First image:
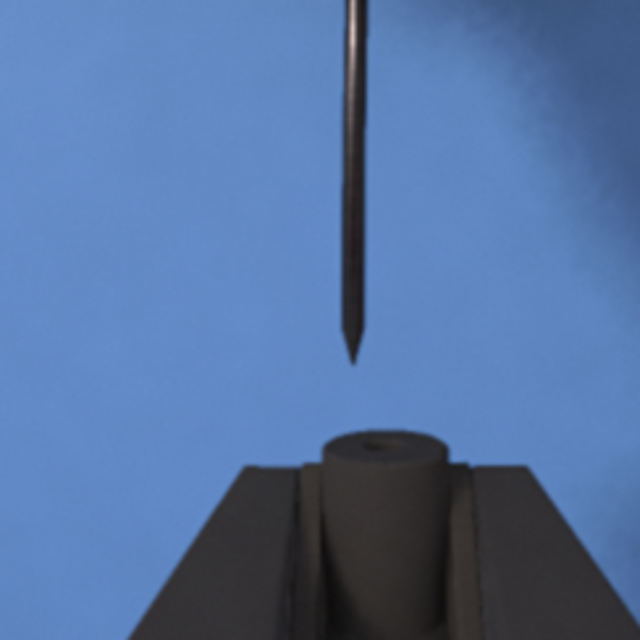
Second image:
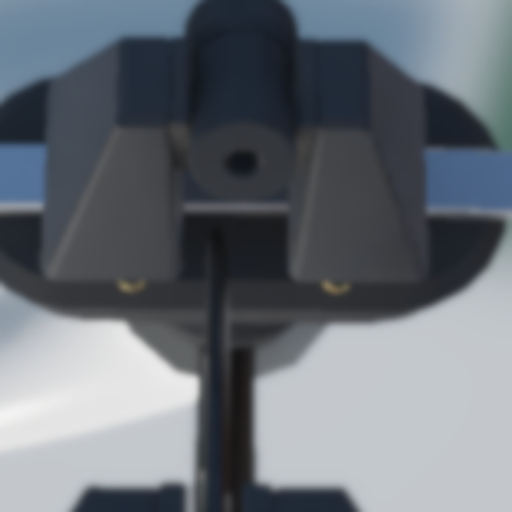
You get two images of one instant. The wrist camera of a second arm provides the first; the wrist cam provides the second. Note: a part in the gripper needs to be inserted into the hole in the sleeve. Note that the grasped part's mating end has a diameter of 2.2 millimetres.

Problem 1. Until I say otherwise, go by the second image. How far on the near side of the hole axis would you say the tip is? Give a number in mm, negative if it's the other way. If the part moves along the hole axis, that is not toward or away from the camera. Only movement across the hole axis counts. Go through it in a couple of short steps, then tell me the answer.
The second image: tip at [216, 224], hole at [243, 163]
The first image: tip at [353, 365], hole at [385, 445]
Let g be the gap along the axis, d the offset away from the second image's camera, and s the offset to the right in the second image
s ≈ -2.9 mm
In the second image it looks 6.6 mm out along the axis: 0.65 g + 0.76 d + 0.02 s = 6.6
In the first image it looks 7.3 mm out along the axis: 0.96 g - 0.28 d = 7.3
Solving: g = 8.1 mm, d = 1.8 mm
=> -1.8
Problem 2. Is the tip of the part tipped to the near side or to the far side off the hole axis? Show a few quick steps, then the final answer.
If it were straight, the part would be seen about 44° from end-on
It's seen about 40° from end-on
Its rear end leans 44 - 40 = 4° to the near side, so its tip points to the far side
=> far side
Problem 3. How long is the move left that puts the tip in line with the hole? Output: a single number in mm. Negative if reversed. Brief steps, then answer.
Tip at [216, 224], hole at [243, 163]
Gap along the axis ≈ 8.1 mm
Pushed straight in, it lands at [217, 175]
Its miss has a component of 26.0 px left
Scale that way ≈ 8.87 px/mm
Offset = 26.0 / 8.87 = 2.9 mm
=> -2.9
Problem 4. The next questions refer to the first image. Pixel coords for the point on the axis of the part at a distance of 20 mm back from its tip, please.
[354, 146]
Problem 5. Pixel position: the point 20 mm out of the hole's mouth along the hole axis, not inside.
[385, 234]
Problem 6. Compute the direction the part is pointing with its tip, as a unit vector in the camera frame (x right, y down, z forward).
[-0.01, 1.00, 0.07]
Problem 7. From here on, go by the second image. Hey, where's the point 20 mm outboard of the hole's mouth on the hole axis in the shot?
[245, 295]
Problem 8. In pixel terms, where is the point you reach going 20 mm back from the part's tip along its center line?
[216, 362]
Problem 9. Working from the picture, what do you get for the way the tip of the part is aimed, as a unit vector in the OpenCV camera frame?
[-0.02, -0.69, 0.72]
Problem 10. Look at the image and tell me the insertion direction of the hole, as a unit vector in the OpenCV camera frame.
[-0.02, -0.74, 0.67]
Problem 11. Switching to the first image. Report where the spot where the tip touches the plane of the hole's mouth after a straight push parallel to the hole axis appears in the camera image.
[354, 450]
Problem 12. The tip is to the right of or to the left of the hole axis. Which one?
left
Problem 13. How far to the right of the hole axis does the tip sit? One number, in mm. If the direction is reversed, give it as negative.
-2.9
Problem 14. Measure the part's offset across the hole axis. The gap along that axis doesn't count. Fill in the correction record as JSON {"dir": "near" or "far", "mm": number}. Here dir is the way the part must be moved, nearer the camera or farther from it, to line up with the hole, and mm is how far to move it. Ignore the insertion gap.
{"dir": "far", "mm": 1.8}
